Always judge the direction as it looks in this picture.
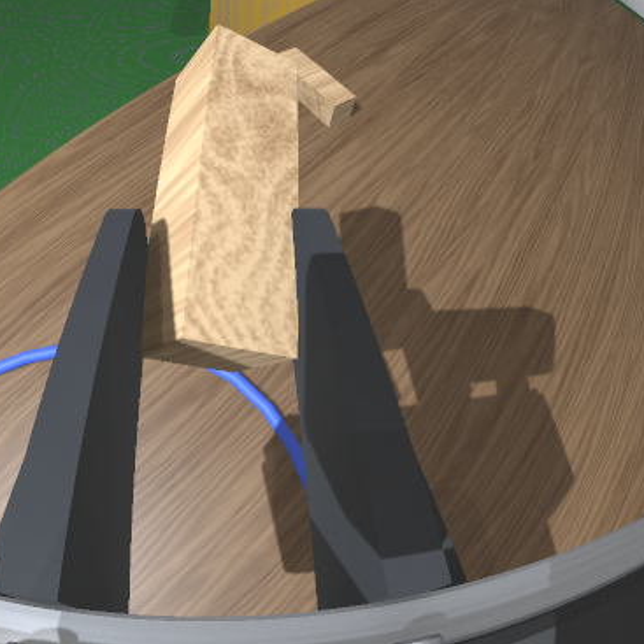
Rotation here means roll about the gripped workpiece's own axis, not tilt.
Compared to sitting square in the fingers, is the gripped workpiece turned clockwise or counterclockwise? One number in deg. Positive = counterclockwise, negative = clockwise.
-29.0
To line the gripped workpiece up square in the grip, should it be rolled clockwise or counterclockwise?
Counterclockwise
